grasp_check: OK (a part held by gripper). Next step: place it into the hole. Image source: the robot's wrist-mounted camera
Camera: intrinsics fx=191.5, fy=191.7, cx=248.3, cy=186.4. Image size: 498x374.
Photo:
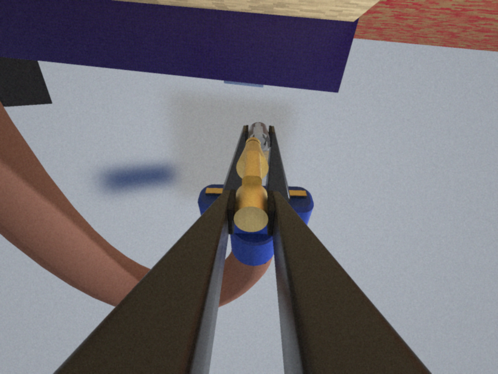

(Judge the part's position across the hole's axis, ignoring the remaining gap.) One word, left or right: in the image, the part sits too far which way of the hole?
left
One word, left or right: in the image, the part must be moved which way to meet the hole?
right
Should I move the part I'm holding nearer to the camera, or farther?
I should move it farther.
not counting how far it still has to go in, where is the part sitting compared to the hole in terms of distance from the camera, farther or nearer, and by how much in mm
nearer, 2.7 mm
